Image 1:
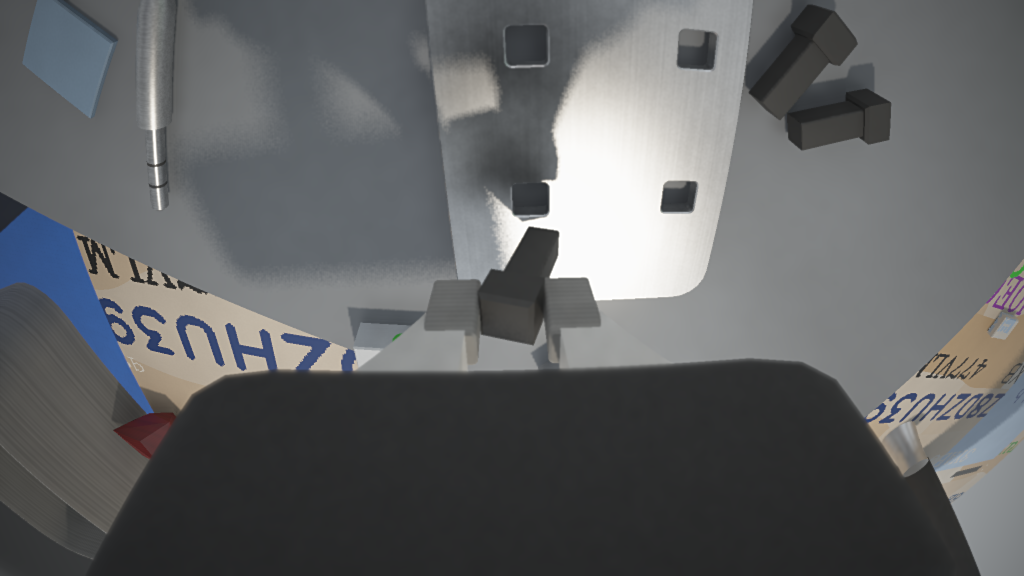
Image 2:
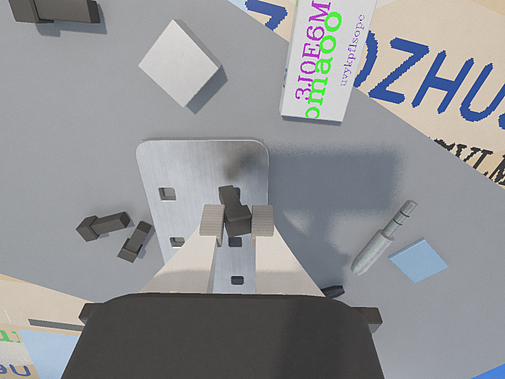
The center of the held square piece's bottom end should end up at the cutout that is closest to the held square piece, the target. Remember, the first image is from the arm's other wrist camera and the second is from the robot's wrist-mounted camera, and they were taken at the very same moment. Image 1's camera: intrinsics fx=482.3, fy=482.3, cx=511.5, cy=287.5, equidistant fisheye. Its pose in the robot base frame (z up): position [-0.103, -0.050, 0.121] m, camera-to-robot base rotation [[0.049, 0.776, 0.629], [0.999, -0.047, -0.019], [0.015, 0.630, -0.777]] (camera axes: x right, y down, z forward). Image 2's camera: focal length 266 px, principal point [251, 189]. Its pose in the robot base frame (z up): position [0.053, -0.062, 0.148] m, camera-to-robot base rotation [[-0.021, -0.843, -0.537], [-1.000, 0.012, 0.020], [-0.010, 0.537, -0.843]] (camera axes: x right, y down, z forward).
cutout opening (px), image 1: [530, 200]
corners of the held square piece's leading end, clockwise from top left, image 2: [218, 186], [232, 184], [233, 196], [219, 199]
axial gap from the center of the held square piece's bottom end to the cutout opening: 0.0089 m
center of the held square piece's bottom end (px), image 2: [225, 191]
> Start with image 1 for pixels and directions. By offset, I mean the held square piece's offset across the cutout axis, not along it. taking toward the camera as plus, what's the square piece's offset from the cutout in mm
-7.8 mm
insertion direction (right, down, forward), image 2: [0.01, -0.54, 0.84]
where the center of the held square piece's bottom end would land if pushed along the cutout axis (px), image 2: [227, 184]
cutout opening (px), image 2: [232, 194]
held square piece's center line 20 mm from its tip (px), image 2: [234, 212]
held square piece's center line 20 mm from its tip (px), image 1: [521, 286]
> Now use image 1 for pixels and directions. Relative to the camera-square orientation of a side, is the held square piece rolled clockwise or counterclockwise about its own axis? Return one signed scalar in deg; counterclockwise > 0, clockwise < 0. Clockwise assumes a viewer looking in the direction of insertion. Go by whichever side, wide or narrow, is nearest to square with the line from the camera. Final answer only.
20
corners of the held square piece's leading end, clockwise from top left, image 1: [527, 224], [560, 229], [558, 258], [527, 252]
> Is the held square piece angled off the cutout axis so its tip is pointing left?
no
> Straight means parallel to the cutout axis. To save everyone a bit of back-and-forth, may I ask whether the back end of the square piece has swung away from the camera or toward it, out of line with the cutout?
Toward
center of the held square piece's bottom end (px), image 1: [543, 241]
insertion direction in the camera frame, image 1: [-0.01, -0.63, 0.78]
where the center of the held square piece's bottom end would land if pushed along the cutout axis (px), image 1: [541, 223]
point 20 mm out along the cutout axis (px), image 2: [229, 213]
